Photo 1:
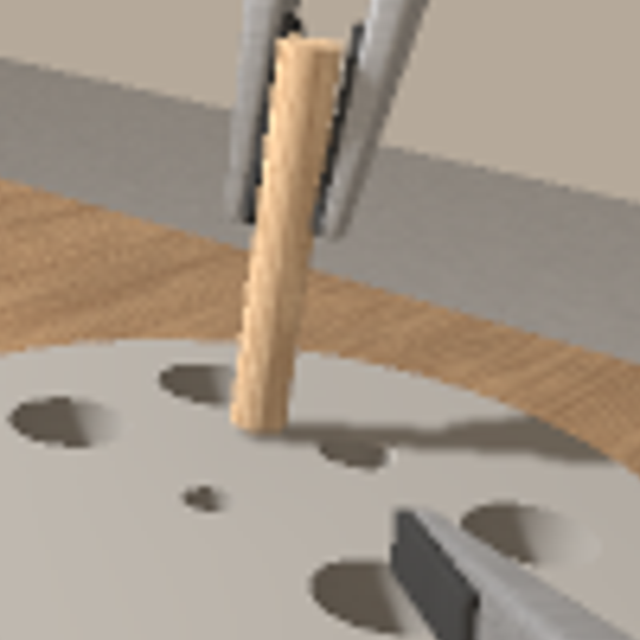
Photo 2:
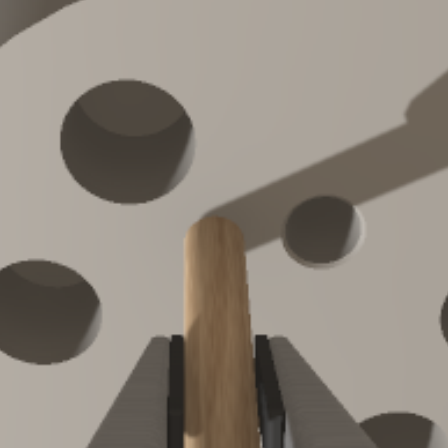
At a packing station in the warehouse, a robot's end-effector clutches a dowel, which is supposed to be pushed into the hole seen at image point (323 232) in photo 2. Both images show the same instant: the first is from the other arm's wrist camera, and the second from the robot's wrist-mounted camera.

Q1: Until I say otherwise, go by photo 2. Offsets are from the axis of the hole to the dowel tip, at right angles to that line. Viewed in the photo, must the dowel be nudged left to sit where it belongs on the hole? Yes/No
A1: No

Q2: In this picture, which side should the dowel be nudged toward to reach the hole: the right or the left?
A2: It should be nudged toward the right.
